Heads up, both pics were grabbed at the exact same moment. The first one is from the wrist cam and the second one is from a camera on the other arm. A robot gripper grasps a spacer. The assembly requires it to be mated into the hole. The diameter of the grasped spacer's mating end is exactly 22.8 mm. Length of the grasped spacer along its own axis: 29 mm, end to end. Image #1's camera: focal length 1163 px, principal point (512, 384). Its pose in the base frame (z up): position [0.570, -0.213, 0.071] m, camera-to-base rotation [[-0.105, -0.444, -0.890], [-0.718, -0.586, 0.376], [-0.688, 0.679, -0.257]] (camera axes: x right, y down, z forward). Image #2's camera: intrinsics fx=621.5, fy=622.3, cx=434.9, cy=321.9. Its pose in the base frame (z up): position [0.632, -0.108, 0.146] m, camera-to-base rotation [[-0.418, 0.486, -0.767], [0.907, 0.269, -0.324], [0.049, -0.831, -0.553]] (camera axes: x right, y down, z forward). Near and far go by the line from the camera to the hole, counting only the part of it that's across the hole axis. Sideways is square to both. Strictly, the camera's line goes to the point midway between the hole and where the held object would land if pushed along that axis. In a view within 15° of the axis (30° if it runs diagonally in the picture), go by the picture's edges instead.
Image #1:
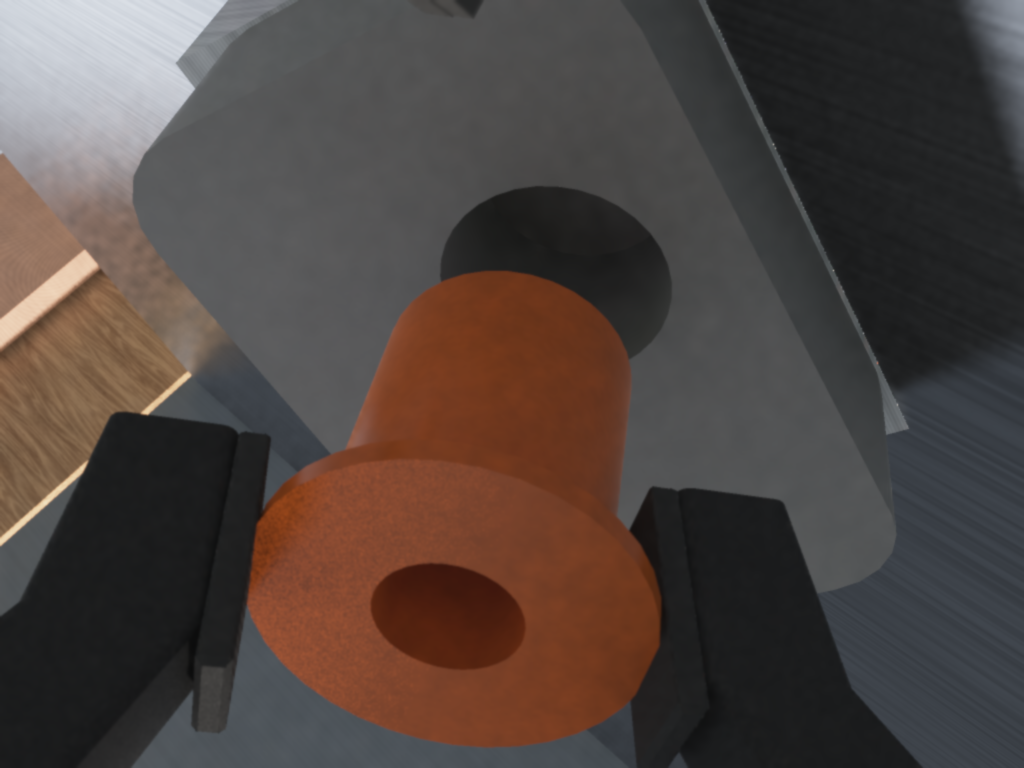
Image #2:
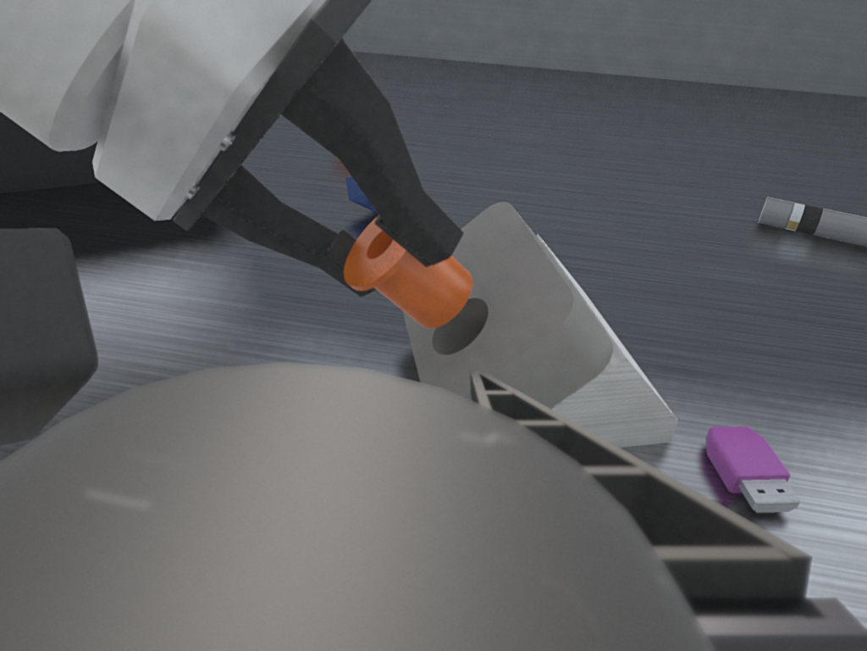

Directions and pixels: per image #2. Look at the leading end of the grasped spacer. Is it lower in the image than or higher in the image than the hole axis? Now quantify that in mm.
3.0 mm higher
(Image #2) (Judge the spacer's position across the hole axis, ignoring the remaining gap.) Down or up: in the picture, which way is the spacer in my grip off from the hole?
up
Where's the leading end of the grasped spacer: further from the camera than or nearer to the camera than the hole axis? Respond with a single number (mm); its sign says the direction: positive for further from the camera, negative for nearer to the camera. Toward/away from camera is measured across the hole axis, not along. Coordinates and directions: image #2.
-0.7
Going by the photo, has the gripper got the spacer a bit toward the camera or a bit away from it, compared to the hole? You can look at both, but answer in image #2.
A bit toward the camera, 0.7 mm.
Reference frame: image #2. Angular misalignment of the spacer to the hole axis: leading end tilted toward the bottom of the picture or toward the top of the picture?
up
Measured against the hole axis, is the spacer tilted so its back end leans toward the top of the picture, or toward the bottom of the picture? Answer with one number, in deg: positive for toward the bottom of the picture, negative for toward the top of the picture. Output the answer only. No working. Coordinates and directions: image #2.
3
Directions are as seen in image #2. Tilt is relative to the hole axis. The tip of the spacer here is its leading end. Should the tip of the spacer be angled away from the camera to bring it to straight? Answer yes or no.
no
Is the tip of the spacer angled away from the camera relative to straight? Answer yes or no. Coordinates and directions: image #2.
yes
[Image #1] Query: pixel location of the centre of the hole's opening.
(554, 286)
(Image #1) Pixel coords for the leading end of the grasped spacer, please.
(508, 375)
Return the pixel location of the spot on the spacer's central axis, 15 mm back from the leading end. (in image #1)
(480, 485)
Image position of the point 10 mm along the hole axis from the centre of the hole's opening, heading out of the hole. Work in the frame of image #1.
(539, 351)
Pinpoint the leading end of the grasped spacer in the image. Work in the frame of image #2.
(444, 298)
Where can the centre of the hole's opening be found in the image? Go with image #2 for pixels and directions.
(459, 325)
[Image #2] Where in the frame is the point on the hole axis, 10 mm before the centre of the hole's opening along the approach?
(441, 307)
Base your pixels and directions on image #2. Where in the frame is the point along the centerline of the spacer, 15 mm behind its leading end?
(413, 271)
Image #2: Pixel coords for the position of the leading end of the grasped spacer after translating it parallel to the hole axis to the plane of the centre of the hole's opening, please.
(466, 320)
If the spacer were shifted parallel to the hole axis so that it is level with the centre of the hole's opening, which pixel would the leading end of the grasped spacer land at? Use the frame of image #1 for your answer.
(528, 296)
